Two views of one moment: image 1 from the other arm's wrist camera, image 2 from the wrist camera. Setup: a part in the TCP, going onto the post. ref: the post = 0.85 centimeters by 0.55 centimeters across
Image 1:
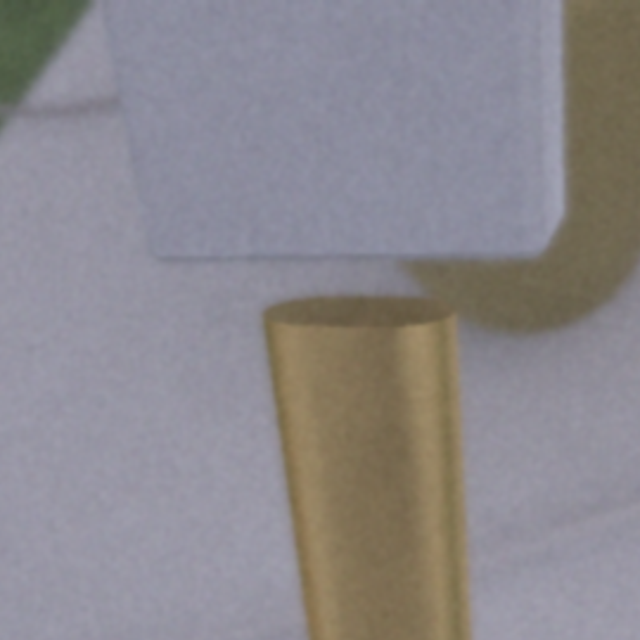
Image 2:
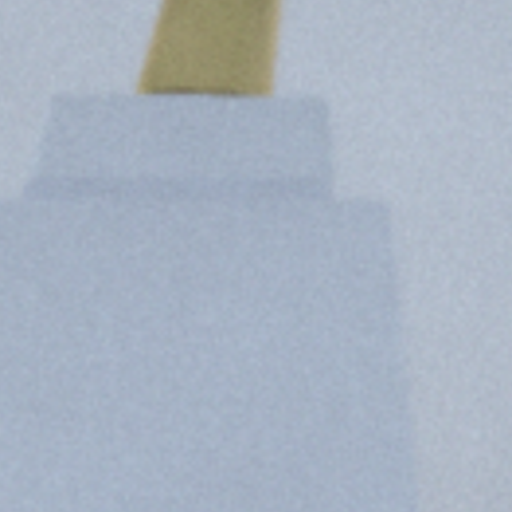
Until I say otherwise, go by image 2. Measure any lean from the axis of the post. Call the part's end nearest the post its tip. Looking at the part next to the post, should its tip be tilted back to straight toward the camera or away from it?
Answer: Its tip should be tilted back away from the camera.
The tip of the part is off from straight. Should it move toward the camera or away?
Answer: away
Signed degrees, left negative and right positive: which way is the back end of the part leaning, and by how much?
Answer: +2°
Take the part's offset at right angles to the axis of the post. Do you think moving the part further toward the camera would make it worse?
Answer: No
